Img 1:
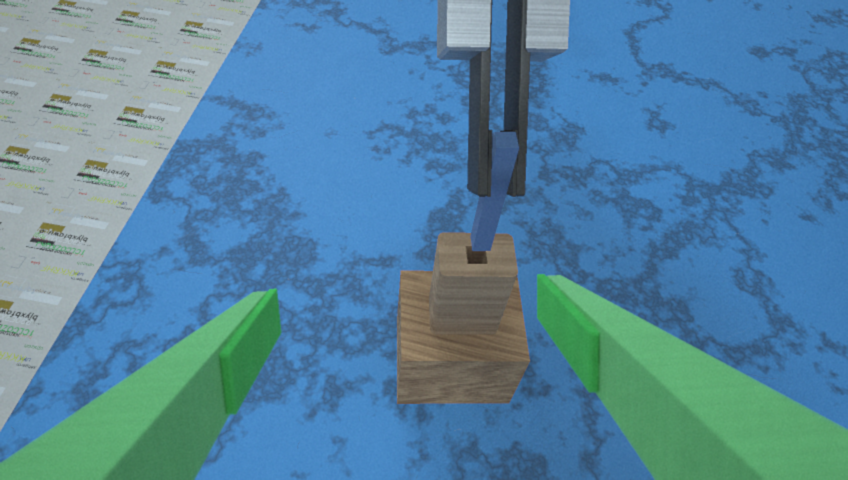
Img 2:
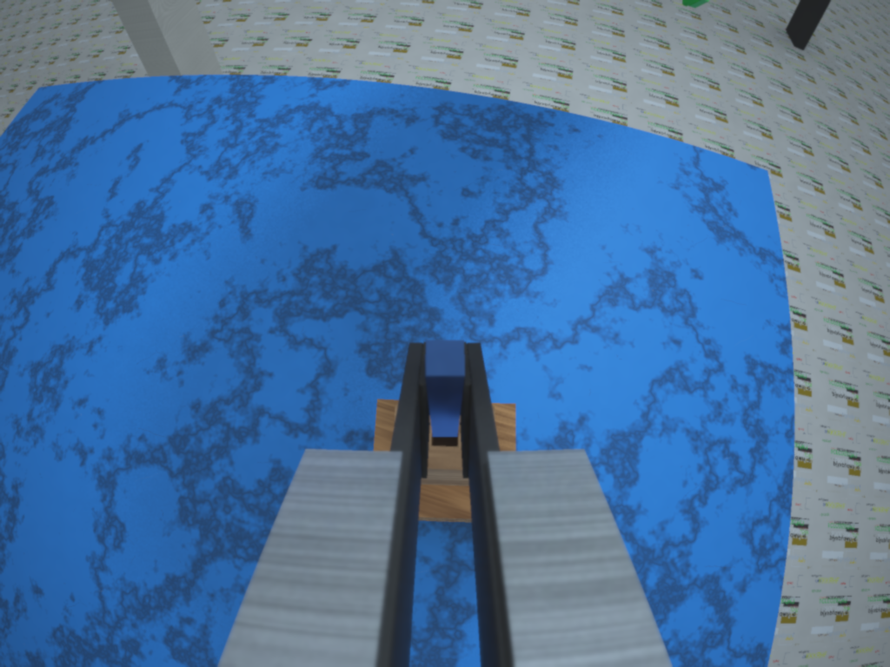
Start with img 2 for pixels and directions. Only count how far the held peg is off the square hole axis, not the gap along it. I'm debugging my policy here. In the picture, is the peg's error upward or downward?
Upward

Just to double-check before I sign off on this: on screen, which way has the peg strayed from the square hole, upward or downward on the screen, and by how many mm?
Upward, 1 mm
